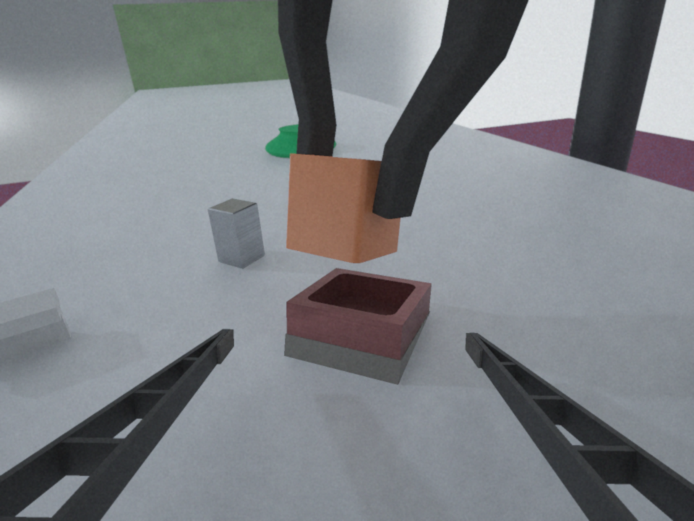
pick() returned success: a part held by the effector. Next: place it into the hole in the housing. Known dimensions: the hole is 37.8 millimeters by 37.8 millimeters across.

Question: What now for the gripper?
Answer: Swing the part's rear end 2.8 deg to the left and 4.4 deg nearer to the camera, pivoting on its leading end. Turn it 9.6 deg anticlockwise, as seen from its rear end. Move the part 9 mm to the right and 5 mm further from the camera. Then guide it straight in.

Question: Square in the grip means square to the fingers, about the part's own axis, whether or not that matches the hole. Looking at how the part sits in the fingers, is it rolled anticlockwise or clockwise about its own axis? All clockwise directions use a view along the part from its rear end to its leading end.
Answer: anticlockwise

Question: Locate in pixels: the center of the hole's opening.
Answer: [363, 291]

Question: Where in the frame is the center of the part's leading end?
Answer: [343, 249]

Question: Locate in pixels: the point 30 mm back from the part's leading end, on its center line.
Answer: [348, 174]

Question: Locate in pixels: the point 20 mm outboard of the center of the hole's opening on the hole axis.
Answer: [365, 246]

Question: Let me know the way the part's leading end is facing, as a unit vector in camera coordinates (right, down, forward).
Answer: [-0.08, 0.97, 0.23]

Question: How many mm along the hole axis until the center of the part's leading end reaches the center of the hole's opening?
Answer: 20 mm

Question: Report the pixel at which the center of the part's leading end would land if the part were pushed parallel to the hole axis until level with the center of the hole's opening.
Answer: [342, 295]

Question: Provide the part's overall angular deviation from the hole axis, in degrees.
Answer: 5.2 deg
